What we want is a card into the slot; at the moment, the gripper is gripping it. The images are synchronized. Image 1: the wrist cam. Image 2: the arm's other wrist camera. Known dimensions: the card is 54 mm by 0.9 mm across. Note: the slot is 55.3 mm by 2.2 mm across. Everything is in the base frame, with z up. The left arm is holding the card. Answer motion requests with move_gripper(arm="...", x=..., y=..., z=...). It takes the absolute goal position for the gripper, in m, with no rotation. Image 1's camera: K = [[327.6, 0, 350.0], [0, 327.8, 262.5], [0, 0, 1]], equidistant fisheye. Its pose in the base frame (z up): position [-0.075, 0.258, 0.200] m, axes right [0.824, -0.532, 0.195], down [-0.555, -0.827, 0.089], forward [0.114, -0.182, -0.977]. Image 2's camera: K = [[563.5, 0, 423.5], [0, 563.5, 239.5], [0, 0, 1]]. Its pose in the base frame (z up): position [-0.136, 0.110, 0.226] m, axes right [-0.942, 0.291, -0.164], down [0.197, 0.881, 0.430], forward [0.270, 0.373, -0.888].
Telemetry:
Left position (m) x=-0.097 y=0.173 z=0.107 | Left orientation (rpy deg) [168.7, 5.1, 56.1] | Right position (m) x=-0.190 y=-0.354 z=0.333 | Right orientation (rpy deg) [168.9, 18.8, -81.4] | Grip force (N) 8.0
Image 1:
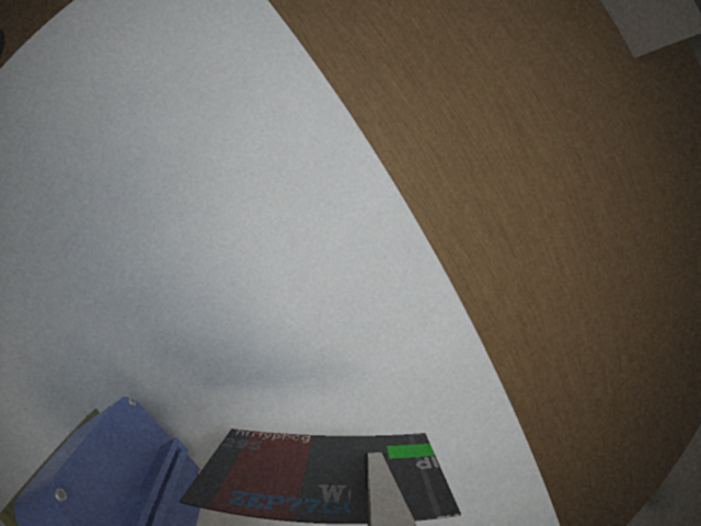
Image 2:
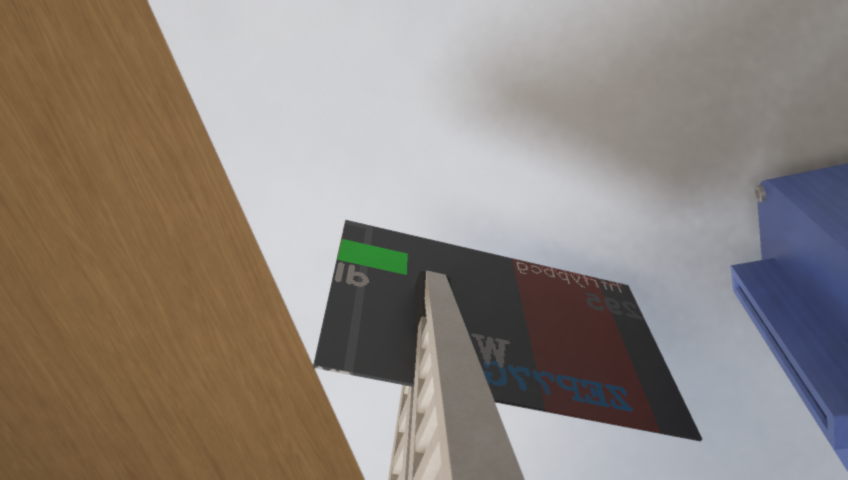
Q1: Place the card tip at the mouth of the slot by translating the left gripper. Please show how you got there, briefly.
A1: Now at x=-0.097 y=0.173 z=0.107
Move by x=-0.026 y=0.000 z=0.002
x: -0.097 - 0.026 = -0.123
y: 0.173 + 0.000 = 0.173
z: 0.107 + 0.002 = 0.109
Answer: move_gripper(arm="left", x=-0.123, y=0.173, z=0.109)
